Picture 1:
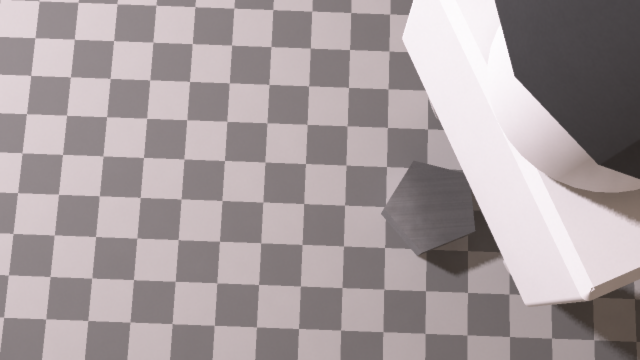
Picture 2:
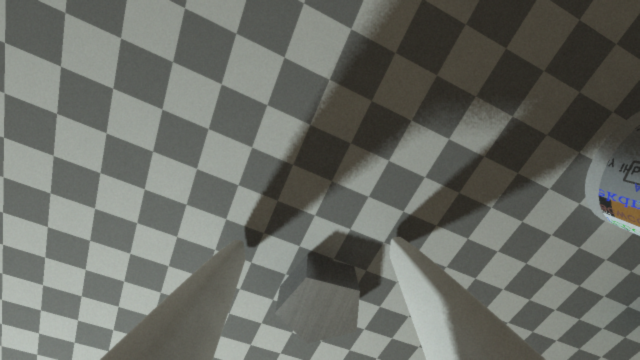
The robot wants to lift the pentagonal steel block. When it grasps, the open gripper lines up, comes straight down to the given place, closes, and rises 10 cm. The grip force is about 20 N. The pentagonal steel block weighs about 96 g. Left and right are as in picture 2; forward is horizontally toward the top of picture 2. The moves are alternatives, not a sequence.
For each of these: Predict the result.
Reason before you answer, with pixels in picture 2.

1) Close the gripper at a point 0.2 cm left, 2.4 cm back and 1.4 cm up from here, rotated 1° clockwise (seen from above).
Open fingertips: (235, 320) and (389, 319)
Their height above the table: 1.8 cm
Way in: clear.
Between the pads: nothing. They close 0.3 cm short of it.
Answer: The fingers miss it, and close on air.

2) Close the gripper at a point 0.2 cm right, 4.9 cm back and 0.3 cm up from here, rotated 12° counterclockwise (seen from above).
Open fingertips: (261, 351) and (386, 329)
Their height above the table: 0.7 cm
Way in: clear.
Between the pads: nothing. They close 0.4 cm to the side of it.
Answer: The fingers miss it, and close on air.

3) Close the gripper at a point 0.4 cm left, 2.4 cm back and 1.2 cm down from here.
Open fingertips: (248, 275) and (369, 273)
Their height above the table: -0.8 cm
Way in: a finger hits the table at (376, 278).
Answer: A finger hits the table on the way in.
